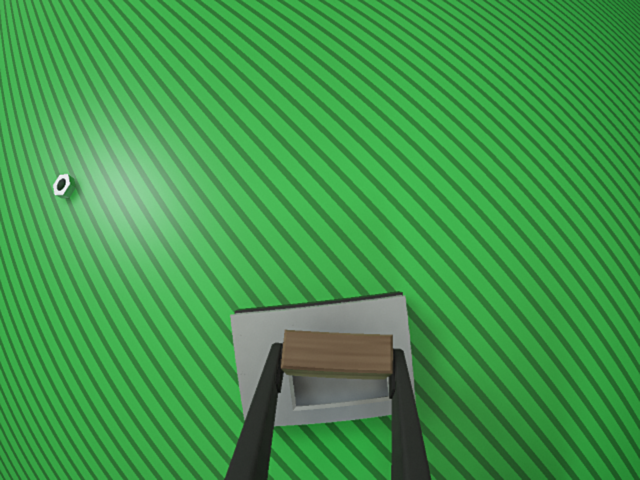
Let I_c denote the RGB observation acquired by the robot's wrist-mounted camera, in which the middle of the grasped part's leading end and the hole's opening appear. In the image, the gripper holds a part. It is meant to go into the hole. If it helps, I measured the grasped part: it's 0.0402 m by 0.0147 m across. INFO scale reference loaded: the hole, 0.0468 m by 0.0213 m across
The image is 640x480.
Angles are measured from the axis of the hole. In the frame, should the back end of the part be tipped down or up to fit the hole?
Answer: down
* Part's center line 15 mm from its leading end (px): (337, 354)
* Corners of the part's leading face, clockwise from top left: (291, 343), (382, 348), (381, 377), (289, 373)
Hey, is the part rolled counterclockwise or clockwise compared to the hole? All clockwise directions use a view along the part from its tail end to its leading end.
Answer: Clockwise
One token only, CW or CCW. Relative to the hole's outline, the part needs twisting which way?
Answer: CCW
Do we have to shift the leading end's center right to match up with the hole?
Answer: Yes
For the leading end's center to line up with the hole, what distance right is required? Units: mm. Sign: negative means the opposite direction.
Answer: +2.0
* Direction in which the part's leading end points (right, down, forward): [0.02, 0.48, 0.88]
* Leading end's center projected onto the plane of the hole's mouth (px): (336, 350)
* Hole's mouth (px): (340, 383)
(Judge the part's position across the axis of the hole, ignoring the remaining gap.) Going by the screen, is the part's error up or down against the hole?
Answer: The error is up on the screen.
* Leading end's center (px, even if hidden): (336, 361)
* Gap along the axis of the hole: 26.4 mm
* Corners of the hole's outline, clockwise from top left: (290, 367), (385, 357), (389, 397), (295, 407)
